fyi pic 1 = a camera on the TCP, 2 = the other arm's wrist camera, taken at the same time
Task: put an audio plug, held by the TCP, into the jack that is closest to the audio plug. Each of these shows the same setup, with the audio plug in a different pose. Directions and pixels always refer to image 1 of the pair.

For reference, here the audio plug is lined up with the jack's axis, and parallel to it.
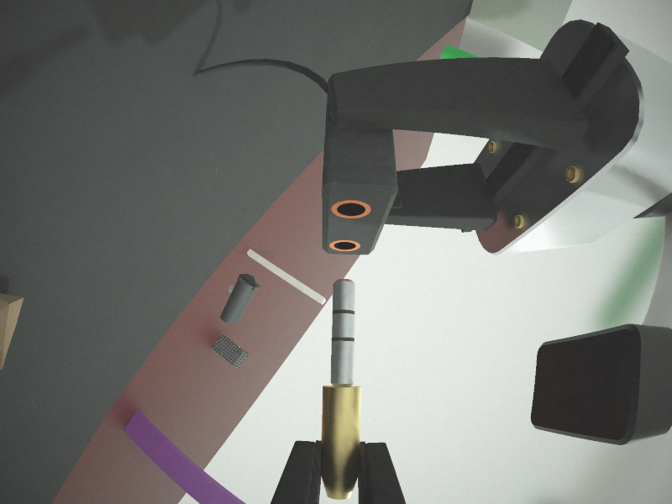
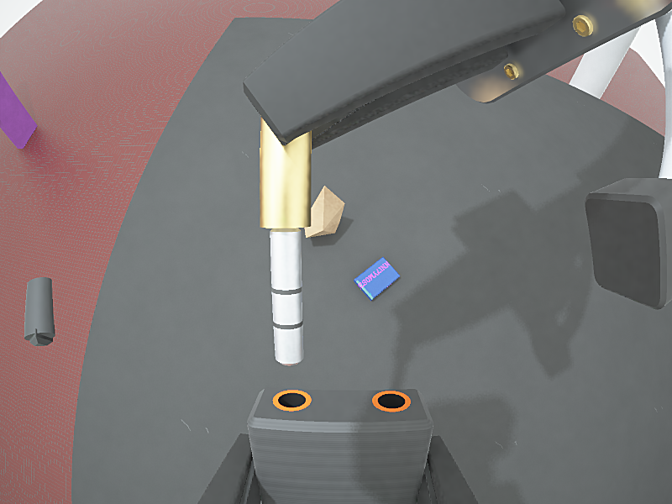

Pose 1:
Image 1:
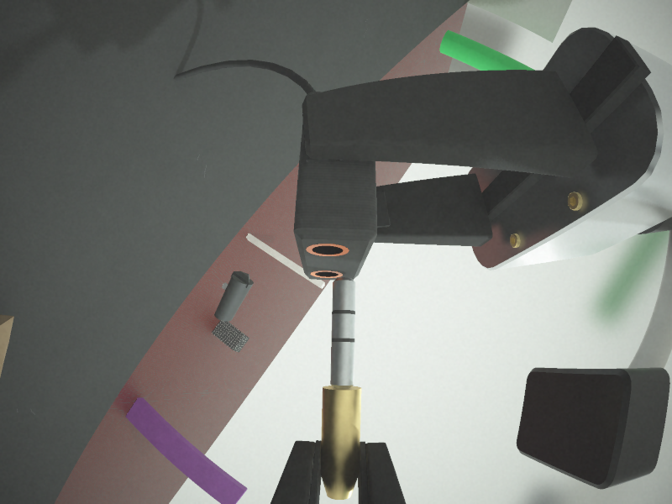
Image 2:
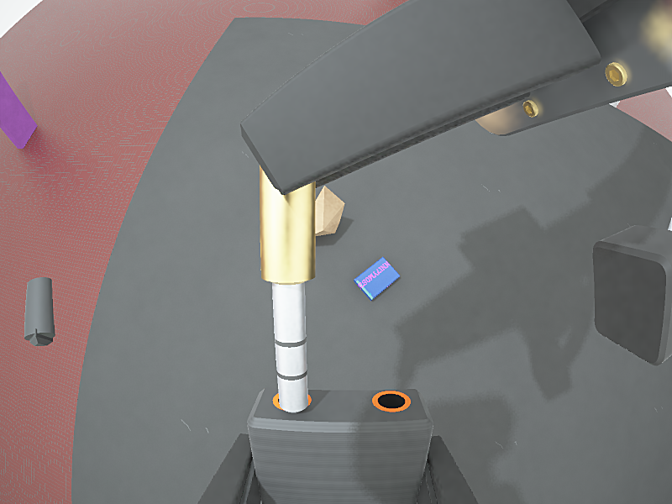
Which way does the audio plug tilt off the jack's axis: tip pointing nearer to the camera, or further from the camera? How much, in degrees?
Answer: 0 degrees

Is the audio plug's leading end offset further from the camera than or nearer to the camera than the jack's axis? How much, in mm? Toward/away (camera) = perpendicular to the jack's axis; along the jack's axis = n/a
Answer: Nearer, 1.1 mm

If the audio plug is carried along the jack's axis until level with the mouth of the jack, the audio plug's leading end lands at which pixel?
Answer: [344, 273]

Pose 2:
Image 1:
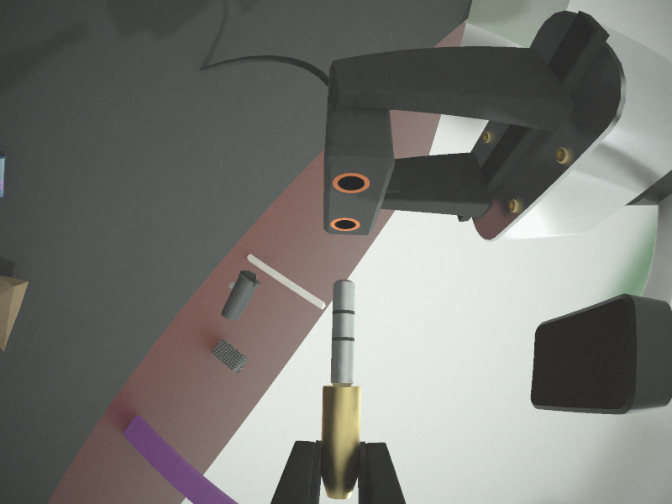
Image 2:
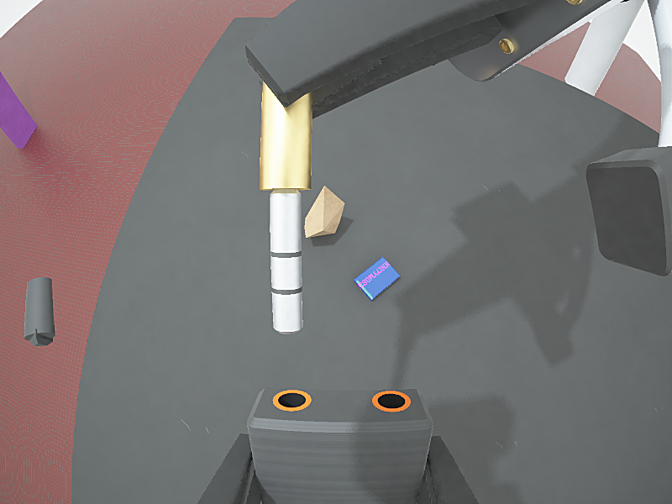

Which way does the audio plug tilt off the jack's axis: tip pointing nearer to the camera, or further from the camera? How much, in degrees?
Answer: 0 degrees

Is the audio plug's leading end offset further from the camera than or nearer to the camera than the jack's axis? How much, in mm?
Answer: 0.0 mm

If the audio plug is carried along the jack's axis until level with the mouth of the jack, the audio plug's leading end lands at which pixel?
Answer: [345, 224]

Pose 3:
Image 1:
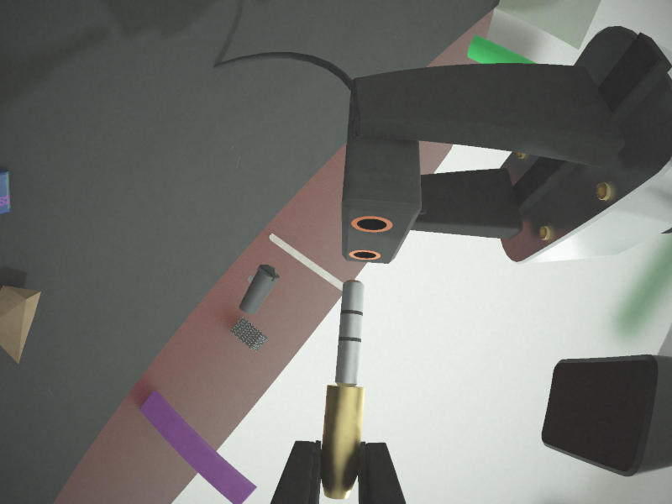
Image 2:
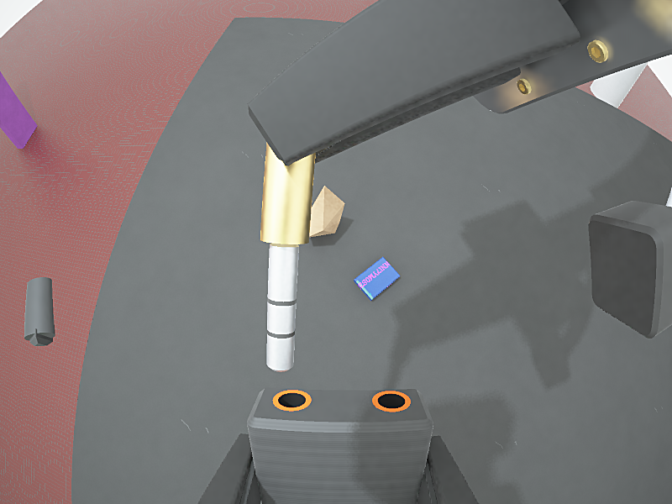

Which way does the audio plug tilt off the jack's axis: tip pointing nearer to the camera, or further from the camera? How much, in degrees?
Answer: Further, 4 degrees

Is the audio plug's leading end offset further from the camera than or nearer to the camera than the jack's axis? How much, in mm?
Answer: Further, 2.7 mm

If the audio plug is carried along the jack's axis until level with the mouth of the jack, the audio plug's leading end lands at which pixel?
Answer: [355, 257]

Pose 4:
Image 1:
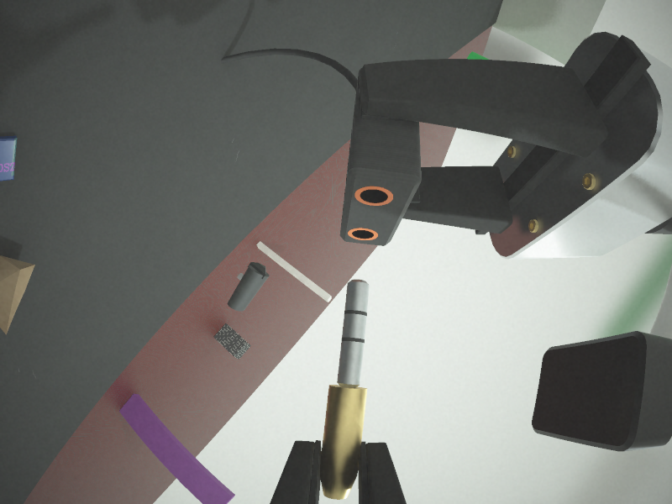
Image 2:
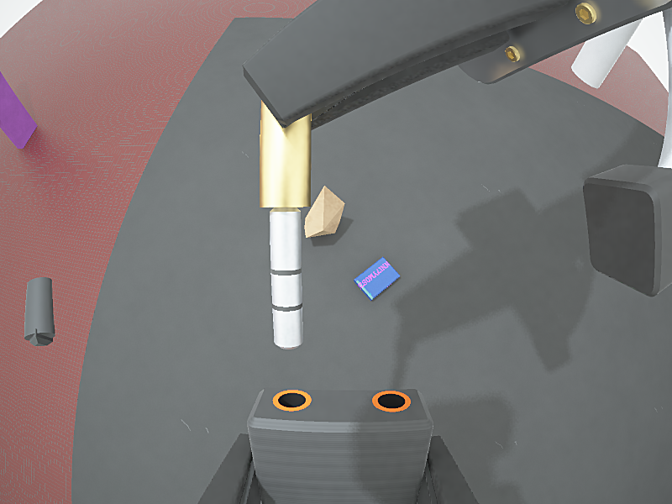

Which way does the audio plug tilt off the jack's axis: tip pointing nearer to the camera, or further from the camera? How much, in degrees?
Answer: 0 degrees

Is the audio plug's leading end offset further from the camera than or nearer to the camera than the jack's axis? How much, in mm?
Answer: 0.0 mm

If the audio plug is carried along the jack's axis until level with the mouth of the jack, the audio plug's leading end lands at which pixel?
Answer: [362, 234]

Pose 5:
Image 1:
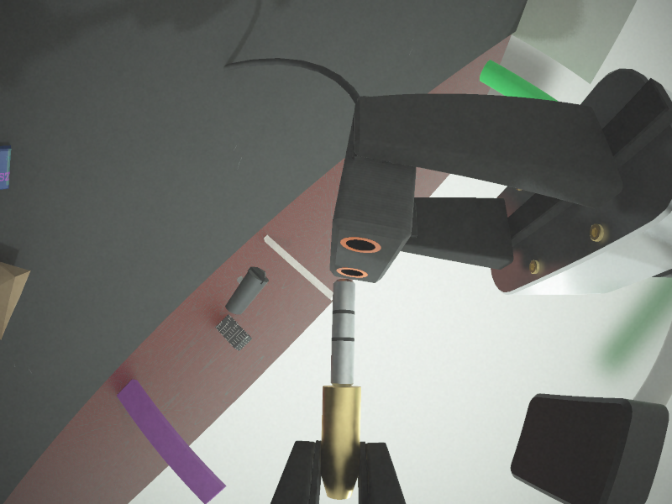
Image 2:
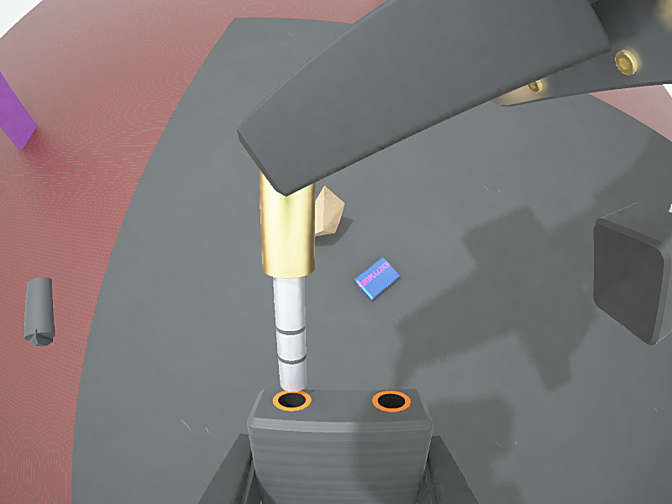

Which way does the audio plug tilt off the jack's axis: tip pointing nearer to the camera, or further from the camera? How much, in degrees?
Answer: Further, 1 degree

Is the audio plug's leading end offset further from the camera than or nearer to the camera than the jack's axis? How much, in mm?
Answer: Nearer, 0.4 mm

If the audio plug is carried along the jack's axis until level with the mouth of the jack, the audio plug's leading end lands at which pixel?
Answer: [345, 271]
